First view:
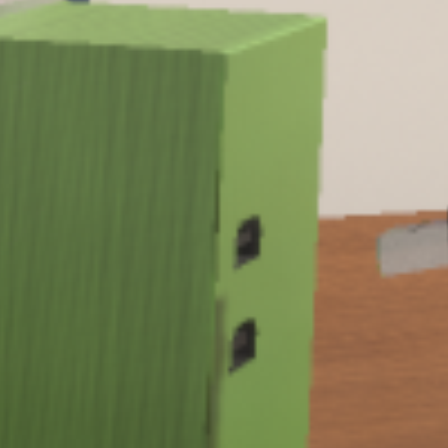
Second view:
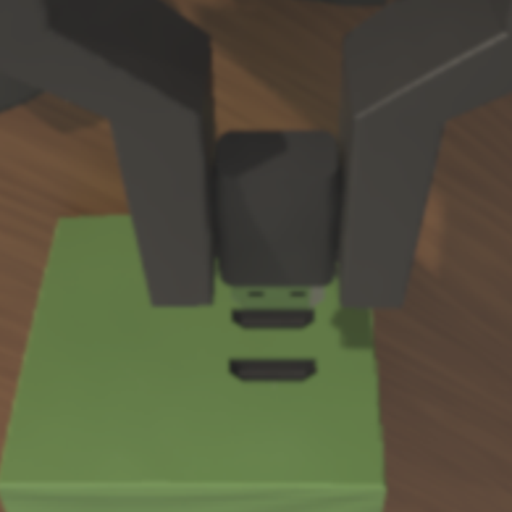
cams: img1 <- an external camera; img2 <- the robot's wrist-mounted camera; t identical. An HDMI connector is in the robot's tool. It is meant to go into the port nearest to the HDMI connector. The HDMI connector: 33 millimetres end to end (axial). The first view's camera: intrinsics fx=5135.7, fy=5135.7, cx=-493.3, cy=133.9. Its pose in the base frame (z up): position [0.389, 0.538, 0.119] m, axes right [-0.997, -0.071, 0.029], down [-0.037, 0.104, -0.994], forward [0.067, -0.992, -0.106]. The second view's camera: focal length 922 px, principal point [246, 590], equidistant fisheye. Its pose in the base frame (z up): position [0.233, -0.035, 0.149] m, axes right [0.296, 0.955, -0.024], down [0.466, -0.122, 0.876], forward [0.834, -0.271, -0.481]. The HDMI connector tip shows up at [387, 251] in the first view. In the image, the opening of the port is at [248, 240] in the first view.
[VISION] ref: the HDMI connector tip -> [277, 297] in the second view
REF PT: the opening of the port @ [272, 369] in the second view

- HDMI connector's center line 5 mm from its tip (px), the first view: [429, 244]
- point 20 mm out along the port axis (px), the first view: [417, 253]
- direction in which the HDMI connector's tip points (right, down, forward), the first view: [-0.92, 0.17, 0.35]
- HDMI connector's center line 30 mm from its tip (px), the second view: [276, 168]
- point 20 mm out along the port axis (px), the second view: [272, 280]
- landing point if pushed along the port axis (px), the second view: [276, 370]
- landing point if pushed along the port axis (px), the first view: [246, 241]
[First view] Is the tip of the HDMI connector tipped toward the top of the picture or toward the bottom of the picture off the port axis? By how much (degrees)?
down, 13°
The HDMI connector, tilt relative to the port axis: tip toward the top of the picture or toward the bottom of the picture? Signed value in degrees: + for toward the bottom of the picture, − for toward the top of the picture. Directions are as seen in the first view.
13
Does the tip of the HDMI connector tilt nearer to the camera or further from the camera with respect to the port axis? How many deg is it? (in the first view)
further, 1°
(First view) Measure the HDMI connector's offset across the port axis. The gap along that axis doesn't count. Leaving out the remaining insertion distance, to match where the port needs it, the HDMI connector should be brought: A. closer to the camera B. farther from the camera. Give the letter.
B
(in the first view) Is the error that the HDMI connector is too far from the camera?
No
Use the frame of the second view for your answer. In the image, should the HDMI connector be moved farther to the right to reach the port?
No
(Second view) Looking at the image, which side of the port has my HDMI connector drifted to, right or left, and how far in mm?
Right, 1 mm
